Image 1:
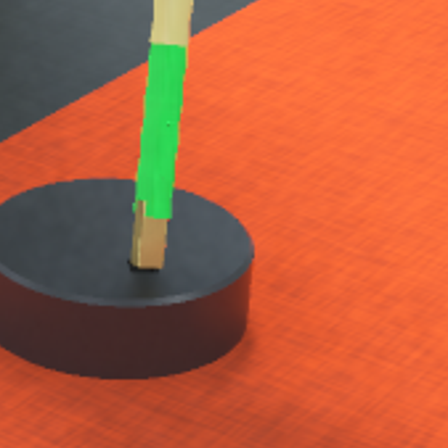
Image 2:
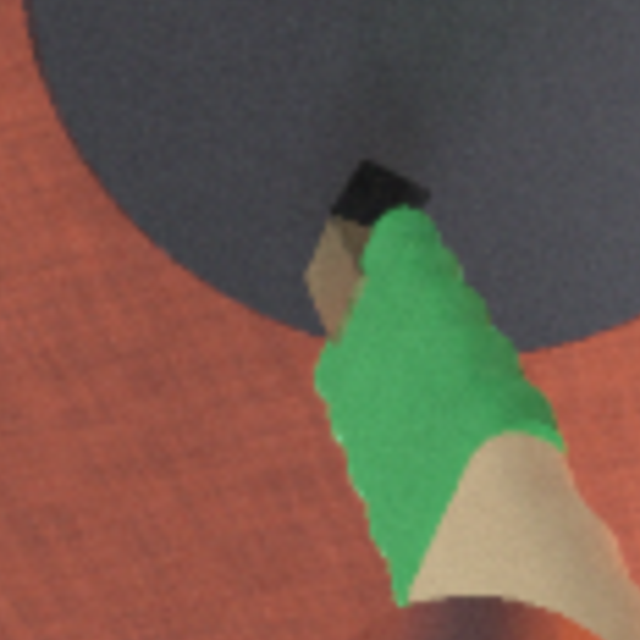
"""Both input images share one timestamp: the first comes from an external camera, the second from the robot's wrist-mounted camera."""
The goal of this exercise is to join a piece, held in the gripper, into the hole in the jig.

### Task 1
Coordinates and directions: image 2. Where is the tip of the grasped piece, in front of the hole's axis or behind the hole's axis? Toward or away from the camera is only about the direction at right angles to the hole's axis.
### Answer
Behind
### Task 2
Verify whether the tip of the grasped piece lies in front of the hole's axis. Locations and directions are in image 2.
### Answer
No
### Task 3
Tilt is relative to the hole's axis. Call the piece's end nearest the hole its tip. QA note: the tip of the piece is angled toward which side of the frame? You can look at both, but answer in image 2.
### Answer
Left
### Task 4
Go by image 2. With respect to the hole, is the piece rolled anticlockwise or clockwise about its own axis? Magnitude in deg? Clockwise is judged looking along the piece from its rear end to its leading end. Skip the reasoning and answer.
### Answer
Anticlockwise, 4°
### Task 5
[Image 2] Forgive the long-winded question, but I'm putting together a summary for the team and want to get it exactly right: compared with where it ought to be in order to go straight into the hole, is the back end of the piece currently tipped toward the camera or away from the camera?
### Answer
Toward
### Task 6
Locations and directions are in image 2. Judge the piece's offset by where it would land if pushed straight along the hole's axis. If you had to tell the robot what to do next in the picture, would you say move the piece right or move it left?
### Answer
I'd say move it right.
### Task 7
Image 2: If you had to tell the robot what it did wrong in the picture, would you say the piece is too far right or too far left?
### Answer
I'd say it's too far left.
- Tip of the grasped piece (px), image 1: [146, 266]
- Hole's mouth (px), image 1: [142, 266]
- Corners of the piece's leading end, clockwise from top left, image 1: [129, 263], [155, 265], [163, 268], [137, 266]
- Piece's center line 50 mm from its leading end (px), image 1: [169, 38]
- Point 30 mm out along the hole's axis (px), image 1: [151, 143]
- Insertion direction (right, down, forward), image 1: [-0.04, 0.86, 0.50]
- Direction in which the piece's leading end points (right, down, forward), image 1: [-0.09, 0.98, 0.15]
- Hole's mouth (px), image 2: [380, 203]
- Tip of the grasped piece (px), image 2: [350, 259]
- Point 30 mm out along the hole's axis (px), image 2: [340, 446]
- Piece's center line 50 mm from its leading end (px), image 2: [494, 549]
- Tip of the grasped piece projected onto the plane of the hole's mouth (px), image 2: [353, 242]
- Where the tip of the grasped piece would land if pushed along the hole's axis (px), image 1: [145, 275]
